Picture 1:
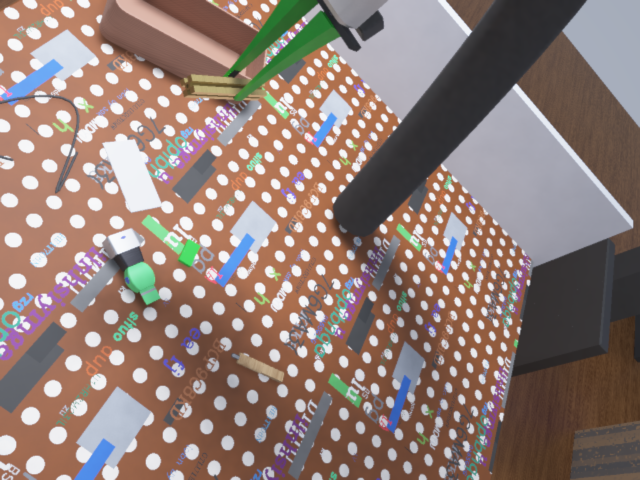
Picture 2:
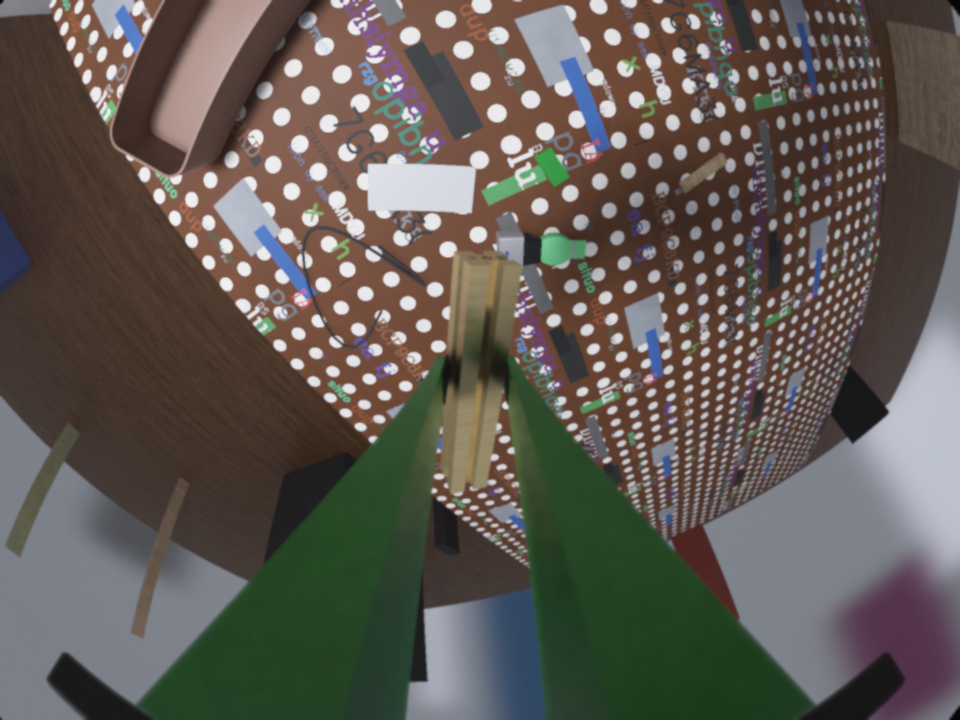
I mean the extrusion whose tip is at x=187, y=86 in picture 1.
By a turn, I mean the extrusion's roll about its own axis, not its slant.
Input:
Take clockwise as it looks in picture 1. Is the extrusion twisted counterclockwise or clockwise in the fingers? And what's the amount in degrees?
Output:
19.8° clockwise
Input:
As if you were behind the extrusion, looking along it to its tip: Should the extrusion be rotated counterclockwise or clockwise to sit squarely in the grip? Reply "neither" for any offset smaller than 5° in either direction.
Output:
Clockwise
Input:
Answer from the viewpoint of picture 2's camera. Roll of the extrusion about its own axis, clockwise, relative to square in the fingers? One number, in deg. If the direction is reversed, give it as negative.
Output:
-19.8
